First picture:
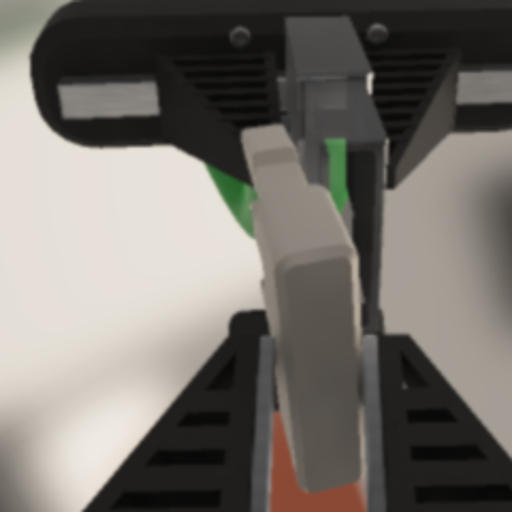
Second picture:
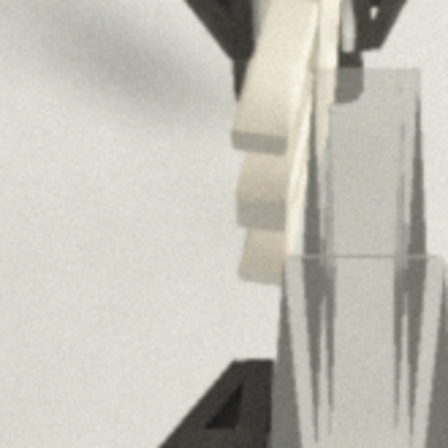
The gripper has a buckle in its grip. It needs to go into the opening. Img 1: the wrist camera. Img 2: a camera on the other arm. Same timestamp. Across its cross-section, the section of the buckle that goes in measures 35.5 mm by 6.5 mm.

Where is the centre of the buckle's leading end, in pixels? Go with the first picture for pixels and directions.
[271, 214]
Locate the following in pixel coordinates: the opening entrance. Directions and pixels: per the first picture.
[351, 245]
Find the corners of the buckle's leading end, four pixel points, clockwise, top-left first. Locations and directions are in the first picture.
[241, 130], [283, 123], [298, 287], [261, 295]
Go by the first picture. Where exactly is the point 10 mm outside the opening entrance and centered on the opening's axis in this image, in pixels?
[359, 281]
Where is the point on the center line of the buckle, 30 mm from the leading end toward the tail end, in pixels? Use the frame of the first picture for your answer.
[311, 336]
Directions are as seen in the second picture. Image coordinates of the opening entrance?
[365, 185]
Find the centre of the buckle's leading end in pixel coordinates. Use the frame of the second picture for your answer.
[260, 215]
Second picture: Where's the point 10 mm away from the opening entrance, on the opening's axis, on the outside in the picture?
[365, 124]
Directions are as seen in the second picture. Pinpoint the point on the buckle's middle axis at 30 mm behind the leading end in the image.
[299, 54]
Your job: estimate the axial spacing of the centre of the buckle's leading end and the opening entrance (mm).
2 mm
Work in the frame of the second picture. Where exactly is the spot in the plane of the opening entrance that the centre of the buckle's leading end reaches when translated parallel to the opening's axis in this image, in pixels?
[259, 226]
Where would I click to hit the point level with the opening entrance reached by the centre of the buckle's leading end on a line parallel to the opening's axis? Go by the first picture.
[271, 208]
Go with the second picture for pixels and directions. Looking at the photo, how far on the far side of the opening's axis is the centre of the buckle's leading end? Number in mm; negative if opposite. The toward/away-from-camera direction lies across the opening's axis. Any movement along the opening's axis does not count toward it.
9
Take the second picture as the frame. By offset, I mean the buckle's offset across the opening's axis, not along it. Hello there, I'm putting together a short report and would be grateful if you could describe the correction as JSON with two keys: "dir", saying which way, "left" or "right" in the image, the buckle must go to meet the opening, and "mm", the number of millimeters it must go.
{"dir": "right", "mm": 13}
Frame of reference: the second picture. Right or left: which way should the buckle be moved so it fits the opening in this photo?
right
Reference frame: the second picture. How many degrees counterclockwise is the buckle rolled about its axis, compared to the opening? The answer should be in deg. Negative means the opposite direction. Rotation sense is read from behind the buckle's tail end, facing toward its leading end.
4
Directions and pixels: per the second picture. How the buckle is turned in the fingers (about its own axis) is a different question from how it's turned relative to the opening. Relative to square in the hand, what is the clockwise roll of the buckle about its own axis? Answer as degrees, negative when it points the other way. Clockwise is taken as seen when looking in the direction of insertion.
-4
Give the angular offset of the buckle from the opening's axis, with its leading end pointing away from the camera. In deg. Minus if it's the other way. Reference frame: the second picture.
1
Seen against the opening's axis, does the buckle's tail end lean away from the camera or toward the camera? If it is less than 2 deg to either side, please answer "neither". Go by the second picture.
neither
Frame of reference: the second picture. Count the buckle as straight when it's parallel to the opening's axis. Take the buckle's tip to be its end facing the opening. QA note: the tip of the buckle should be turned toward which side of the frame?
Right
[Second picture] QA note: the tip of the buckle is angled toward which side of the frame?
Left
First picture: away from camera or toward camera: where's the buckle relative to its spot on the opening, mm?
toward camera, 10 mm
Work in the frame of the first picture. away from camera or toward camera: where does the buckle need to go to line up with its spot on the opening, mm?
away from camera, 10 mm
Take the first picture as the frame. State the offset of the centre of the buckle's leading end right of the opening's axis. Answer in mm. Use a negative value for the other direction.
-12
